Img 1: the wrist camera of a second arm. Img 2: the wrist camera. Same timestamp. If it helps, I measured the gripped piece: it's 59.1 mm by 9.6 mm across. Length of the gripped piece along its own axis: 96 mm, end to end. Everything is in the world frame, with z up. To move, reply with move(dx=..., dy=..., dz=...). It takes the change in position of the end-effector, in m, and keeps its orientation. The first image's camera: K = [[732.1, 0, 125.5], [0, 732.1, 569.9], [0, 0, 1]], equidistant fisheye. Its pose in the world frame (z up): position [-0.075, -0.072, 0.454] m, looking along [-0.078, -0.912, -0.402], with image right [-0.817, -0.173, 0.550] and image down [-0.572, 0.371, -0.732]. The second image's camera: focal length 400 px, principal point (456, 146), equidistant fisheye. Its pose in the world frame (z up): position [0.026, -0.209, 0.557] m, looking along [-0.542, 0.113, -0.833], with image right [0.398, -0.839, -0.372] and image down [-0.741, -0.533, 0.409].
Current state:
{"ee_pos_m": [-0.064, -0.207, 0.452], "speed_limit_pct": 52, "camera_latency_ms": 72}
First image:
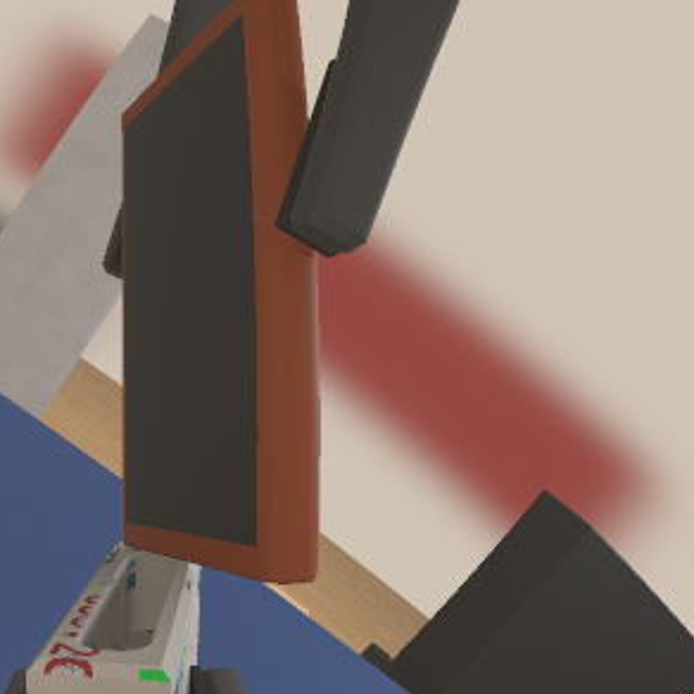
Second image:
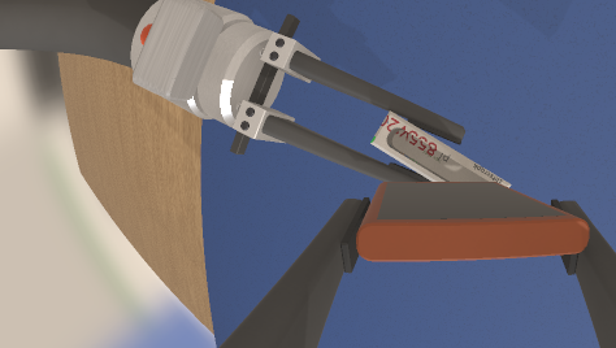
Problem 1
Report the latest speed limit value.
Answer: 52%
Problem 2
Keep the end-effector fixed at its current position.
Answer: move(dx=0.000, dy=0.000, dz=0.000)
